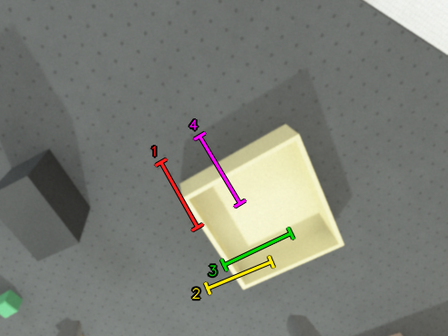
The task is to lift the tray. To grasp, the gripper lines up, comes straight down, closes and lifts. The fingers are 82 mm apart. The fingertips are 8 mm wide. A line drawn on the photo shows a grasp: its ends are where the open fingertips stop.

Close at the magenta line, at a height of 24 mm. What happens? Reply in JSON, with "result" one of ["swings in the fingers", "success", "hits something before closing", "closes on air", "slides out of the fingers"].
{"result": "success"}
